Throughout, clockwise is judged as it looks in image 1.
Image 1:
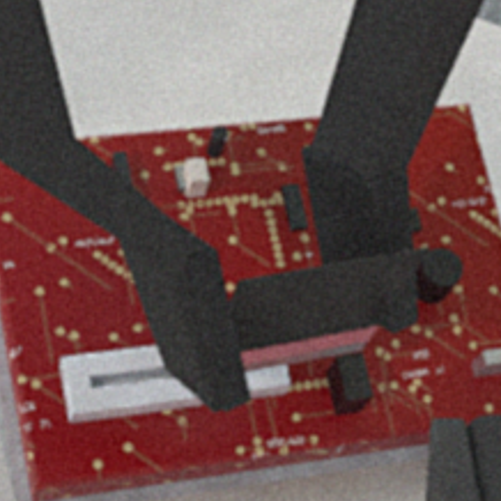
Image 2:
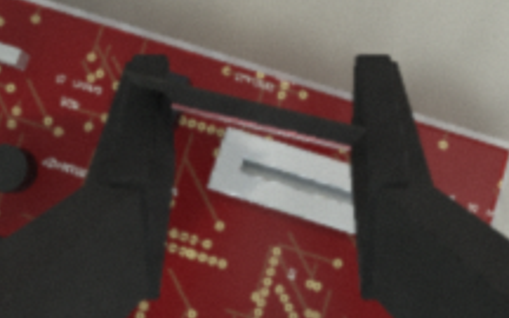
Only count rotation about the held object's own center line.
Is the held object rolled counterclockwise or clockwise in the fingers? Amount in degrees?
13° clockwise

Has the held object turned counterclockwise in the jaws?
no

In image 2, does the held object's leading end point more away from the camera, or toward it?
away
